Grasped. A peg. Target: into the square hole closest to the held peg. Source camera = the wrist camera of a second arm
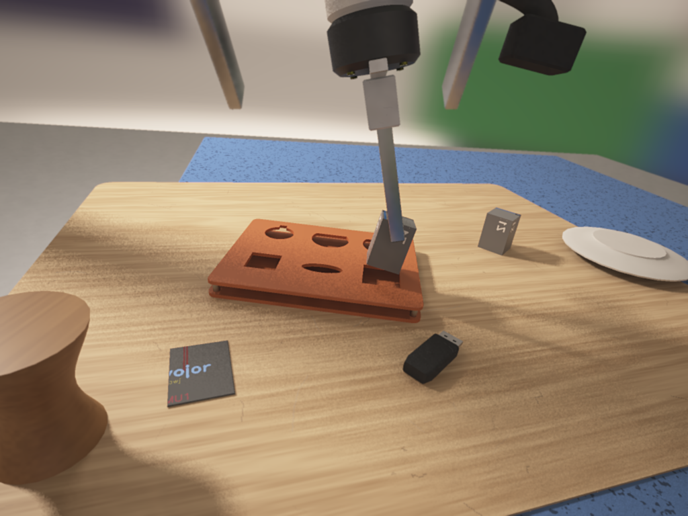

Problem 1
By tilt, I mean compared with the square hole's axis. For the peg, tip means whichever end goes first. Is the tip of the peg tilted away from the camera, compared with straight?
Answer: No
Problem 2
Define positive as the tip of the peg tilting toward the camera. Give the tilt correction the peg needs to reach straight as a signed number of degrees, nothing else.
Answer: -8
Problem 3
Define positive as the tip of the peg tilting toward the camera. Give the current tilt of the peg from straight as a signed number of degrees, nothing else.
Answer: 8
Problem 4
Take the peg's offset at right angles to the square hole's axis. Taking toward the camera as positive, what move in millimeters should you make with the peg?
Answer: 3.9 mm
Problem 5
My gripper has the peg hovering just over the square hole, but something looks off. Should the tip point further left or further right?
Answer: Further right.
